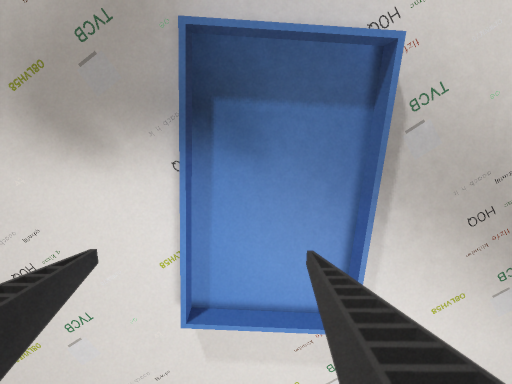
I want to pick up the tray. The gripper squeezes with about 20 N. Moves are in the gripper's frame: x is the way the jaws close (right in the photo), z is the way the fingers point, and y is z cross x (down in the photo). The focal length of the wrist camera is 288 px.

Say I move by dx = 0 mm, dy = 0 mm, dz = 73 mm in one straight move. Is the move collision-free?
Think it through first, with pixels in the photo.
Path of the gripper's tip: (202, 256) to (220, 206)
Height above the table: 87 mm to 14 mm
Nothing is in the way.
Answer: Yes

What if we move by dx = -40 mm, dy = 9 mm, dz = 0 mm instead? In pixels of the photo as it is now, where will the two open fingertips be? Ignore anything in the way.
(9, 274) and (215, 275)
